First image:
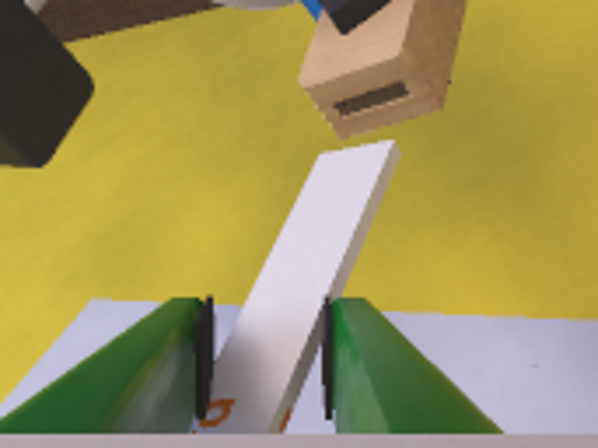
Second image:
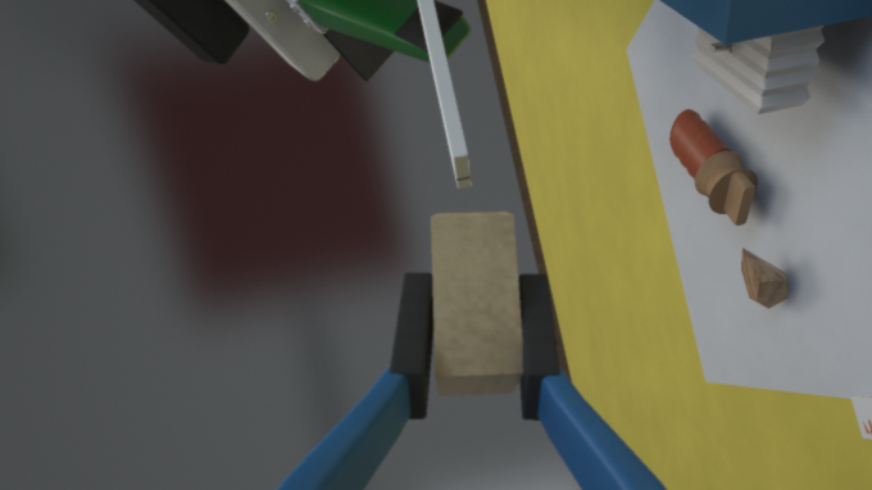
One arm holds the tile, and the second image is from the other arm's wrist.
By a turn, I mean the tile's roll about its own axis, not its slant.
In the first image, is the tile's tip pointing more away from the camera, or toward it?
away
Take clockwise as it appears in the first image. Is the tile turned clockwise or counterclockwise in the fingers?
counterclockwise
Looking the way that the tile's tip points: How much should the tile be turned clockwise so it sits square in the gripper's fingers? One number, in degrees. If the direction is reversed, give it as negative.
26.0
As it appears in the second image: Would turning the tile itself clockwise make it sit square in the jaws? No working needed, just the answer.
no
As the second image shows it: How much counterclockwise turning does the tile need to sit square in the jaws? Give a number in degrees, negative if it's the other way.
26.0
